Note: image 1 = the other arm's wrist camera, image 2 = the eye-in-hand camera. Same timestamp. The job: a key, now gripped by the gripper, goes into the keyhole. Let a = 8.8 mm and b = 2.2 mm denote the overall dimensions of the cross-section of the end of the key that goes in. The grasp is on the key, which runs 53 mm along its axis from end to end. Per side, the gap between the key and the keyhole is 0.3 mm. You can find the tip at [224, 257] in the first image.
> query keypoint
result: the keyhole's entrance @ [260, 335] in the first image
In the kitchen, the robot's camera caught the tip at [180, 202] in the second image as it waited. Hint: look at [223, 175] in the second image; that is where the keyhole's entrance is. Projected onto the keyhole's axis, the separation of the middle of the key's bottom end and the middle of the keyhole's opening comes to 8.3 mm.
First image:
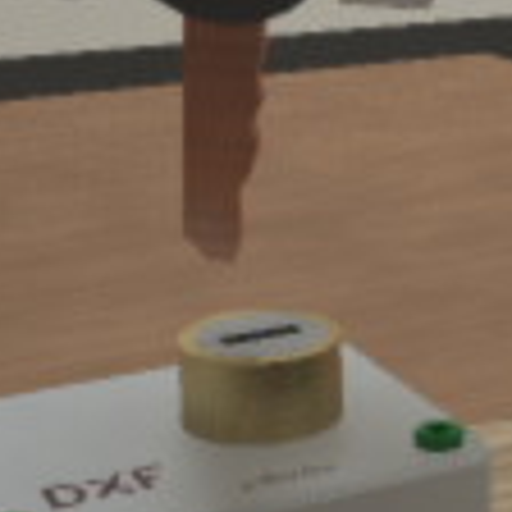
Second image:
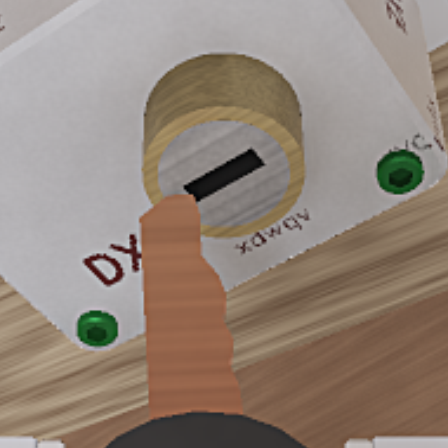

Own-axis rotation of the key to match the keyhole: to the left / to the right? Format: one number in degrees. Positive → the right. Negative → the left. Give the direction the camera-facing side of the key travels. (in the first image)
34.7
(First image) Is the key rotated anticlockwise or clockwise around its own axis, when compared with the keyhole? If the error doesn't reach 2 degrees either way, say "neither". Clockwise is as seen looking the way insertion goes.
Clockwise
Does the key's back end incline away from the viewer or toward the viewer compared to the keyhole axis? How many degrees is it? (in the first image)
Toward, 6.6 degrees
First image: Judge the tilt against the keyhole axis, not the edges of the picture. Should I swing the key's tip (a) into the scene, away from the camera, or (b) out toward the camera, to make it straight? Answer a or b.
b
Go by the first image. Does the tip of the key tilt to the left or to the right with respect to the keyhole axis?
Left
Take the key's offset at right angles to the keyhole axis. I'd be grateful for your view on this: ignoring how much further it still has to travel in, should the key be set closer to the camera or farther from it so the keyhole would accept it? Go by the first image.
closer
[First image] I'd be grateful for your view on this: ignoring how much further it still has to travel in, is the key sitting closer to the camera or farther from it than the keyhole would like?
farther
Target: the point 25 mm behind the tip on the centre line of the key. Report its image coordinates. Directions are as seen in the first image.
[225, 50]
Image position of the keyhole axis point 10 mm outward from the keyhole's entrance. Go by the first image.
[258, 252]
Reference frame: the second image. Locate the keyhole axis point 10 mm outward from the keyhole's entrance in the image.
[224, 235]
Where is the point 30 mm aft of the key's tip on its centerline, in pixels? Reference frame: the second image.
[197, 436]
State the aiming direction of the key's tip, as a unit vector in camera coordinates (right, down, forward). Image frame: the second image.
[-0.07, -0.83, 0.55]
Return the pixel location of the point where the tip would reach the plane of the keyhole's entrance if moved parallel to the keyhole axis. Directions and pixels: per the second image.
[181, 153]
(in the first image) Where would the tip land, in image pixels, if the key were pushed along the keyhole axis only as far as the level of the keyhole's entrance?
[226, 325]
